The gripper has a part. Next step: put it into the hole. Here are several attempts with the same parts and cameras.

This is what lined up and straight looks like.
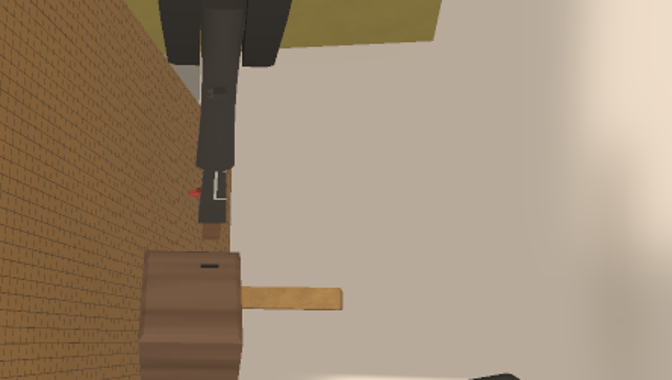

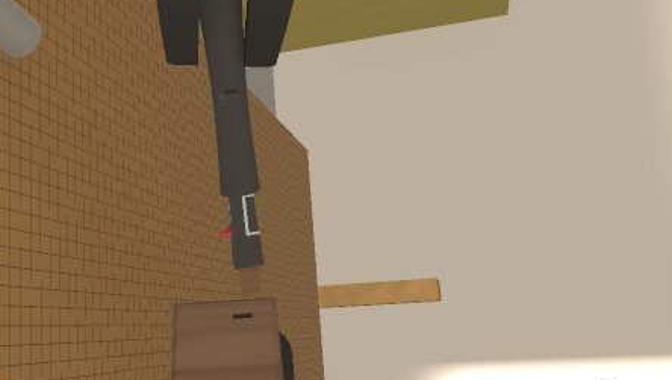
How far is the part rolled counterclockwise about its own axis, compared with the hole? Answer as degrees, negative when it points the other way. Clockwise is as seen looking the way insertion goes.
10
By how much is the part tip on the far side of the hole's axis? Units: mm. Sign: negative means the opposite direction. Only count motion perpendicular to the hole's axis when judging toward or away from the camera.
0
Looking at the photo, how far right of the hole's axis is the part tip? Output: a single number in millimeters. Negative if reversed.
3
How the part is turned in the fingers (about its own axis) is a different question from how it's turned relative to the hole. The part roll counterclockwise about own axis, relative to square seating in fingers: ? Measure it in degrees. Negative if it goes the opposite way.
7
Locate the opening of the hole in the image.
(242, 316)

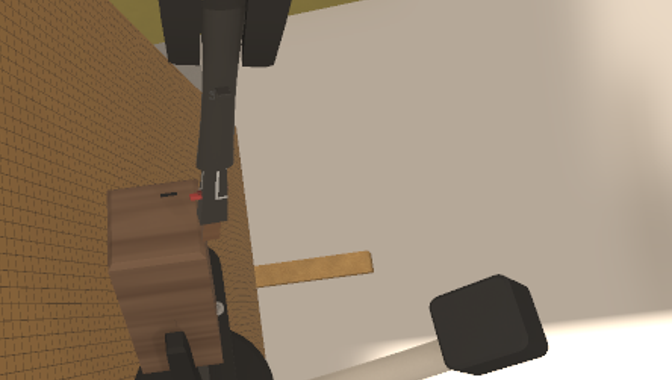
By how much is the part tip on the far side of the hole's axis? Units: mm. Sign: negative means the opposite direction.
-20
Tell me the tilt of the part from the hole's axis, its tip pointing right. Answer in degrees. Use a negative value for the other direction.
-7
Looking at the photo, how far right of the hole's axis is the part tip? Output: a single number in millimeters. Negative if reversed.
8
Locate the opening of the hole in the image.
(168, 194)

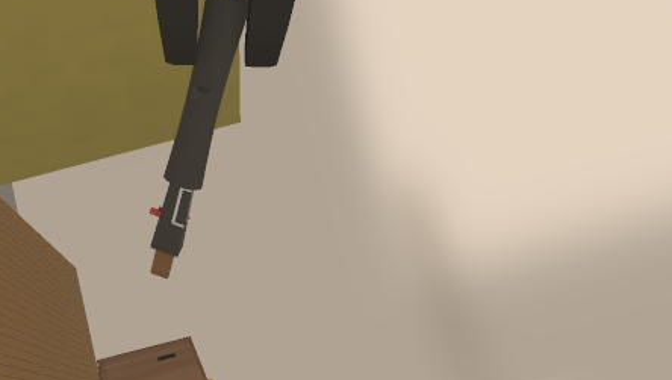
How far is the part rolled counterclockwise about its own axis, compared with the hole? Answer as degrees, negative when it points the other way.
-35
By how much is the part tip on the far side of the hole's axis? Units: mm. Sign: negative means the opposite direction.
1
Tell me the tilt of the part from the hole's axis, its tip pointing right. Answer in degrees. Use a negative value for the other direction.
-12
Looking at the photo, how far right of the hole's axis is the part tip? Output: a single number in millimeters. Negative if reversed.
-1
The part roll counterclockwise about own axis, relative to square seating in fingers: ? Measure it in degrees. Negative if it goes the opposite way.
-16
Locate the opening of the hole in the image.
(166, 357)

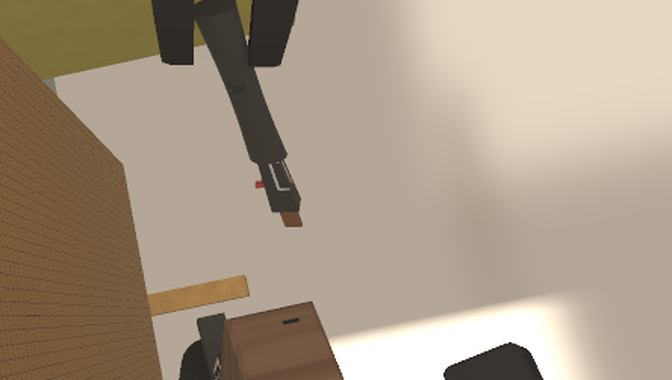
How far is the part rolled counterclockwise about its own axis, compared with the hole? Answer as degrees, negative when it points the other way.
-26
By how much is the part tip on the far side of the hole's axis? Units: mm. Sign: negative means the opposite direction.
7
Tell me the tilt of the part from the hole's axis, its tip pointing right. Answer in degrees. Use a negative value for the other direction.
18
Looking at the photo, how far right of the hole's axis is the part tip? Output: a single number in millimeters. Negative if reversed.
-4
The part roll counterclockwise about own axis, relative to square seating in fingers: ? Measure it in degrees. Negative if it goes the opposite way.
-11
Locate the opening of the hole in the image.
(291, 321)

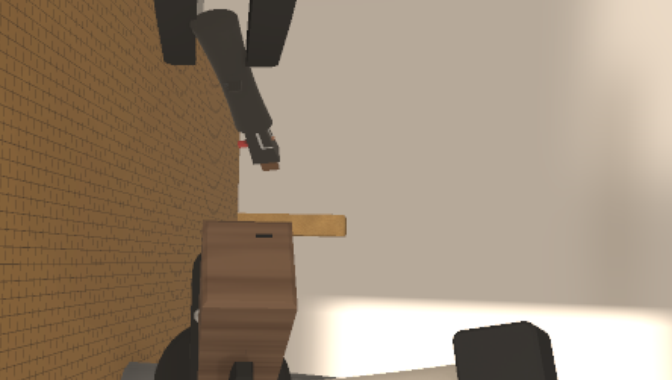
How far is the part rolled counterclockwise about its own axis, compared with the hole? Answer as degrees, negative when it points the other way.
0
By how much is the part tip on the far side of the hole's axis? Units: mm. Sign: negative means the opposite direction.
6
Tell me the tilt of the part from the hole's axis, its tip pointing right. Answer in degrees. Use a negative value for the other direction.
12
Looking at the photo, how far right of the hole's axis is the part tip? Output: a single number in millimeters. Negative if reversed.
-1
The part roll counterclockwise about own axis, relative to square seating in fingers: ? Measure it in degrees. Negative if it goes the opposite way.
2
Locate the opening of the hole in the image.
(264, 235)

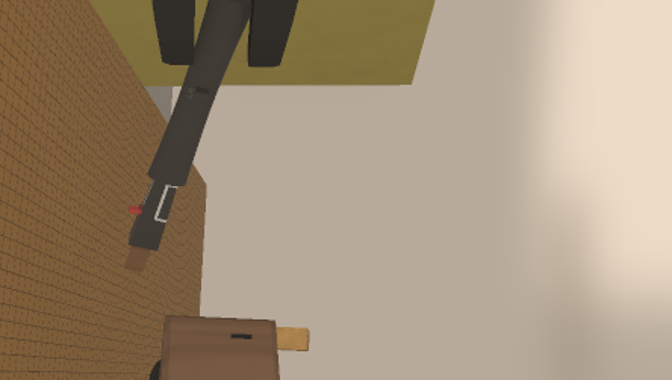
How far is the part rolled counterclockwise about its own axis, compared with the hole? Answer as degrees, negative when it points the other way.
1
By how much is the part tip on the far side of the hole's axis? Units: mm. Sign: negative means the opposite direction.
13
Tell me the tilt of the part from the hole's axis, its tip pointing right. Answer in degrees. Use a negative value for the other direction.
-12
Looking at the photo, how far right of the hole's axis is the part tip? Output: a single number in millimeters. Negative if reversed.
-24
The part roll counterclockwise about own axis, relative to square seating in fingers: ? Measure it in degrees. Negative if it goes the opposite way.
3
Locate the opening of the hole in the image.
(241, 336)

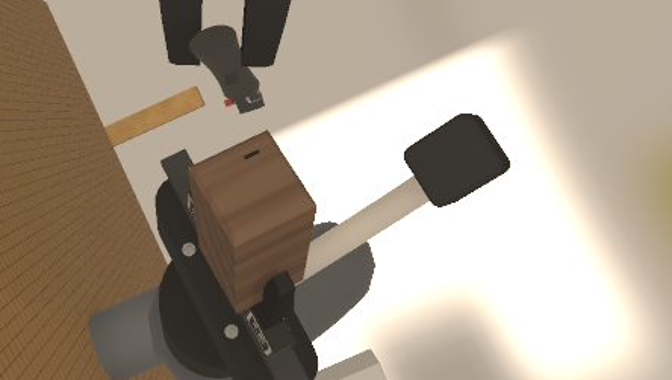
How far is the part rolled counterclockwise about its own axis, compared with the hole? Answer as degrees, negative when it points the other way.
-12
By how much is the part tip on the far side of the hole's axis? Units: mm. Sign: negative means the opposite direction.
6
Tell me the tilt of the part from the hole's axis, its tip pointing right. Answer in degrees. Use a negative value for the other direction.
6
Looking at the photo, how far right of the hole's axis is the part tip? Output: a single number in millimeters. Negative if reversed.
0
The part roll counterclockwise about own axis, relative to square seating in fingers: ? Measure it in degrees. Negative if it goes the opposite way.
18
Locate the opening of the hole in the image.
(251, 154)
